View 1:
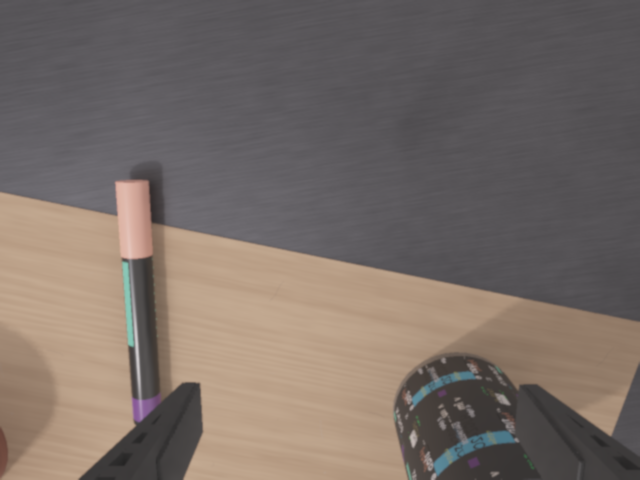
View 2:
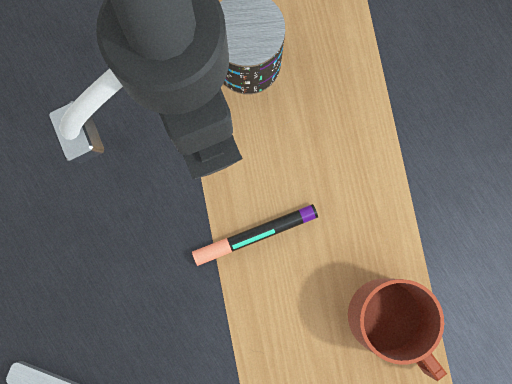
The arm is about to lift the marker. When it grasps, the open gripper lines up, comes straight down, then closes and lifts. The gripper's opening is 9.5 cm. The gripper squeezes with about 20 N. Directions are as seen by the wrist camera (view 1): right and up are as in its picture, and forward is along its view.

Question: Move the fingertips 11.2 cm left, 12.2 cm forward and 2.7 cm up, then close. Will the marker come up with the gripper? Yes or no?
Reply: Yes

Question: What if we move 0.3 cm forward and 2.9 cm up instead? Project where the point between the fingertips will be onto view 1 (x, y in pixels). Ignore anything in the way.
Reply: [357, 312]

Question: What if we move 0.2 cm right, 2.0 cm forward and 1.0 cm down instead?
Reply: [360, 416]

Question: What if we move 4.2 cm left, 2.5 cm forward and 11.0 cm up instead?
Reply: [234, 74]
